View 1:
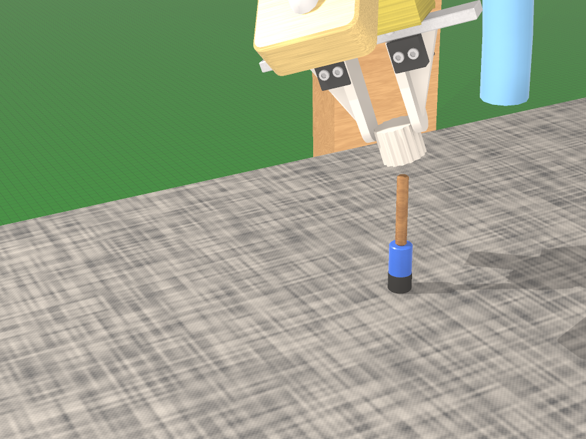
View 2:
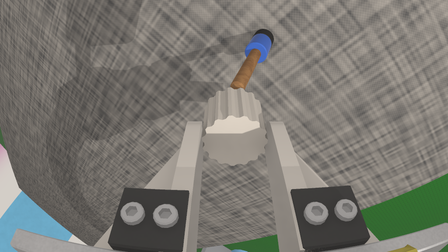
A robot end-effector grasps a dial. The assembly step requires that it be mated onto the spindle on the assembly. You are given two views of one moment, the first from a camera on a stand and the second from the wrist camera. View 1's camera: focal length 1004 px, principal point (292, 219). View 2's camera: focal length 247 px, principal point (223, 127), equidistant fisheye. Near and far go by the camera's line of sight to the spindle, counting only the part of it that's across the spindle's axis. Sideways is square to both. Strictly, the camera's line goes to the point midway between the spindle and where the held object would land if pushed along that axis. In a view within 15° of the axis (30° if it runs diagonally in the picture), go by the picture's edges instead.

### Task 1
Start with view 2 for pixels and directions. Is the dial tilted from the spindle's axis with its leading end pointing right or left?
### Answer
left
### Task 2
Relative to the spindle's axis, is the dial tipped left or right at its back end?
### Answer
right
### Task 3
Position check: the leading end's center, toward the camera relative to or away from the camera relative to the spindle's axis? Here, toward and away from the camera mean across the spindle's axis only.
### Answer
away
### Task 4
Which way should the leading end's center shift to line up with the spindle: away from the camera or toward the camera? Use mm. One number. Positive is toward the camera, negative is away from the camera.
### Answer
6.2
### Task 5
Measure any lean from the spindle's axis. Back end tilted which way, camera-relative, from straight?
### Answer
Toward the camera.
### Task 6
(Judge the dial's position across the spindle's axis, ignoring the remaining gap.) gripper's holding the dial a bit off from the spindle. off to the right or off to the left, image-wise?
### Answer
to the right
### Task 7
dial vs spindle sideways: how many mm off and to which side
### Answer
3.2 mm, right
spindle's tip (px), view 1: (402, 175)
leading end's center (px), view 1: (405, 157)
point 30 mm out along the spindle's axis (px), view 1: (404, 123)
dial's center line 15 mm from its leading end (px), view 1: (397, 132)
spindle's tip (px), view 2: (236, 88)
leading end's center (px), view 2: (233, 112)
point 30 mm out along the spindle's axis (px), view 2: (213, 131)
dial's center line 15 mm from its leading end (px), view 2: (234, 134)
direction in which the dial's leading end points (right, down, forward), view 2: [0.00, -0.61, 0.79]
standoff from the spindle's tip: 8.1 mm
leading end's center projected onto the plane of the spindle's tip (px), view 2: (238, 101)
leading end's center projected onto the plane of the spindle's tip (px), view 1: (404, 171)
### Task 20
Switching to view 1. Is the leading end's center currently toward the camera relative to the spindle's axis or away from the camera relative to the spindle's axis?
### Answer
away
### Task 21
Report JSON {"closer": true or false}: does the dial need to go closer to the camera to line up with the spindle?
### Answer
{"closer": true}
